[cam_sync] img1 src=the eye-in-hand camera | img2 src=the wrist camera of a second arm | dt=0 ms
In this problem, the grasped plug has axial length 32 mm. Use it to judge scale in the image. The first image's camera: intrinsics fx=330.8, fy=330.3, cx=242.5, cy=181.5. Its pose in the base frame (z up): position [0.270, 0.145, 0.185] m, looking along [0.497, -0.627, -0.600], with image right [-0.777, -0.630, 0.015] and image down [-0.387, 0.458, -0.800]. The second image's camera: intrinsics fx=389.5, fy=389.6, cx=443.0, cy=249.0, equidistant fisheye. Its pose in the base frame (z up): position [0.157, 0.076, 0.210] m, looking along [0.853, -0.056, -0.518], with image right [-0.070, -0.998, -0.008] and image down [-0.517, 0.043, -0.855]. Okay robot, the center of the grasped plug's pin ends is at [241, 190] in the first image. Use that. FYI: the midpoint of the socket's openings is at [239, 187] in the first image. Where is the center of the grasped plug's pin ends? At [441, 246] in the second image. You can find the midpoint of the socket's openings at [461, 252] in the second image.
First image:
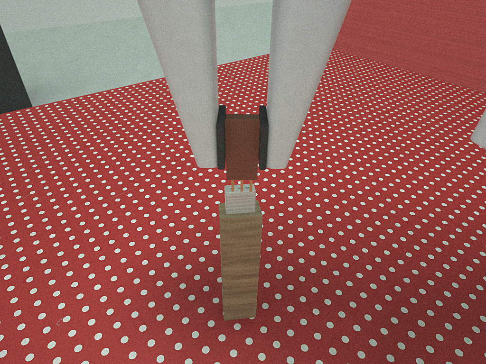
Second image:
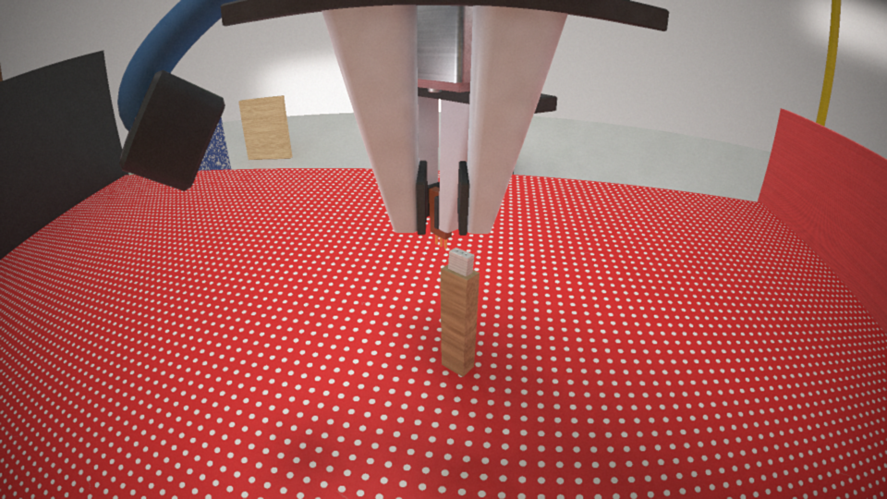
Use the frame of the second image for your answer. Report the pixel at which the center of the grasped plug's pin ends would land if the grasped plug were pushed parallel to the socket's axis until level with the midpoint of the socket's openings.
[440, 262]
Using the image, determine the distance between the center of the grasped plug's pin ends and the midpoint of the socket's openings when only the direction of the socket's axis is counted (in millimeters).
9.5 mm
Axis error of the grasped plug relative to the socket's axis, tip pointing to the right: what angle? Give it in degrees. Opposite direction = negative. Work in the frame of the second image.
4
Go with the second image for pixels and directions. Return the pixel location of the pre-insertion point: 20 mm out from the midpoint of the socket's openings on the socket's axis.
[464, 220]
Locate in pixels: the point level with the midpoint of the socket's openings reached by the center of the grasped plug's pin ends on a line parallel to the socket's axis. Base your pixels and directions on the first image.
[241, 210]
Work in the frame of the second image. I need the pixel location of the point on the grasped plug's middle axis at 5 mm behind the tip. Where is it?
[440, 237]
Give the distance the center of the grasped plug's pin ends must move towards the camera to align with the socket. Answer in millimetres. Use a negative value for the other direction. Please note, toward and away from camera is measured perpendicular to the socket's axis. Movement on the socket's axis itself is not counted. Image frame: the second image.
-13.4
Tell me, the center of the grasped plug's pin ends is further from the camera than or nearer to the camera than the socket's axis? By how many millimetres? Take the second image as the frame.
nearer, 13.4 mm
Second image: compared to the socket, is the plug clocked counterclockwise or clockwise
clockwise
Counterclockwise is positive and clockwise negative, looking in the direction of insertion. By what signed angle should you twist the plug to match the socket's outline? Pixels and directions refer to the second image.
+8°
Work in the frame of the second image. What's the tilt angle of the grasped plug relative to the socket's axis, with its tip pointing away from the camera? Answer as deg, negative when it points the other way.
5
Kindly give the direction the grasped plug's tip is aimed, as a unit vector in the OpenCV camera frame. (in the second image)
[0.01, 0.86, 0.52]
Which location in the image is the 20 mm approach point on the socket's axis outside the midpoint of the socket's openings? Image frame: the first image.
[239, 147]
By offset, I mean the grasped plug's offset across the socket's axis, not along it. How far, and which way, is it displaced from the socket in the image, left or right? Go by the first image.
0.7 mm right
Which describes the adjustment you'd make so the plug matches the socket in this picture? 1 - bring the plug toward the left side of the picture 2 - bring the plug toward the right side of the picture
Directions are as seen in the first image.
1
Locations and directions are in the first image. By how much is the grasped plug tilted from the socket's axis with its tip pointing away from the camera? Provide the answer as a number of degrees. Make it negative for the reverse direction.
6
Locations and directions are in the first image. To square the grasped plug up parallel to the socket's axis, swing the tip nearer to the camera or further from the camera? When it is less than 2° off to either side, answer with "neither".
nearer
